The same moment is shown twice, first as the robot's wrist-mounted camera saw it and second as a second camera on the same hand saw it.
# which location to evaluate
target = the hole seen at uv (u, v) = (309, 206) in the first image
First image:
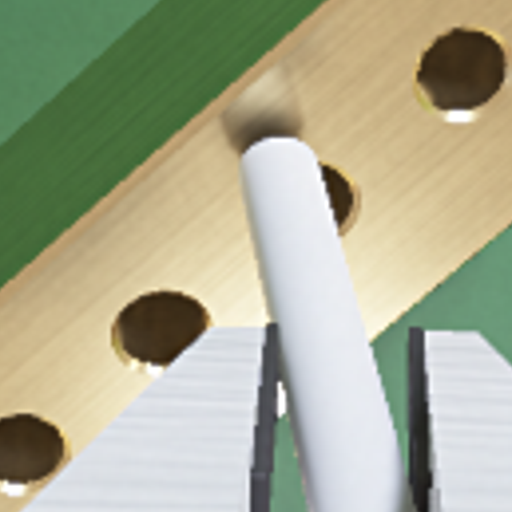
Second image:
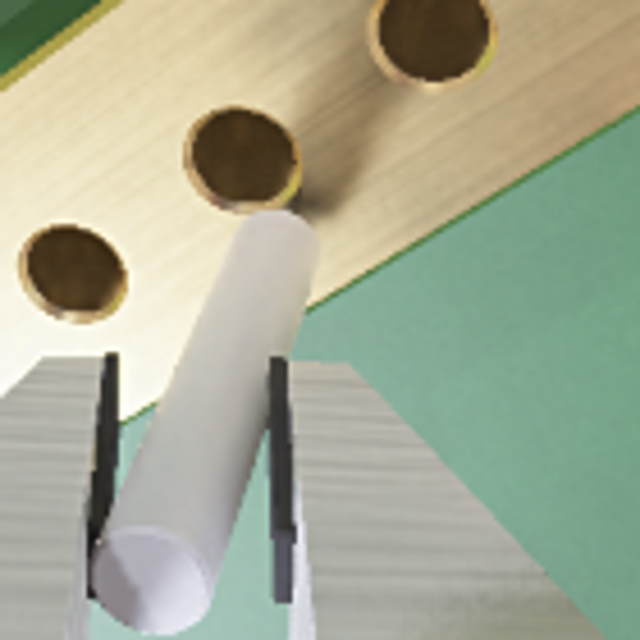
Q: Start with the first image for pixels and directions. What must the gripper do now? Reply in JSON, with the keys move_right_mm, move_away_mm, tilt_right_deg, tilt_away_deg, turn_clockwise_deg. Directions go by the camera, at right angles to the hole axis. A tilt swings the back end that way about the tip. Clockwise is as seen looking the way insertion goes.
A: {"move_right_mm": 1.5, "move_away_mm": 6.0, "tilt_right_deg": 3, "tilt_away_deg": -5, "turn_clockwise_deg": 0}
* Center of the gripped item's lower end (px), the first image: [277, 168]
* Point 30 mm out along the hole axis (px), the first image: [390, 428]
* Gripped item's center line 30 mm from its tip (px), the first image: [342, 429]
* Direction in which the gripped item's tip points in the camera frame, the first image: [-0.17, -0.55, 0.82]
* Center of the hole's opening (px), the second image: [242, 161]
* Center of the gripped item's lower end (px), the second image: [276, 249]
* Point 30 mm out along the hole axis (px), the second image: [137, 399]
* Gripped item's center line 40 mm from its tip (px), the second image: [154, 568]
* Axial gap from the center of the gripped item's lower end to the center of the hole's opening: 3 mm
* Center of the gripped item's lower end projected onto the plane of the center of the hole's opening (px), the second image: [283, 232]
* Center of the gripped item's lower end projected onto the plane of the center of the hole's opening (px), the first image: [271, 153]

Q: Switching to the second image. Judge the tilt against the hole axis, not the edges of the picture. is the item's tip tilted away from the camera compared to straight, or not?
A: yes

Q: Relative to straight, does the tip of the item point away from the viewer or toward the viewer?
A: away
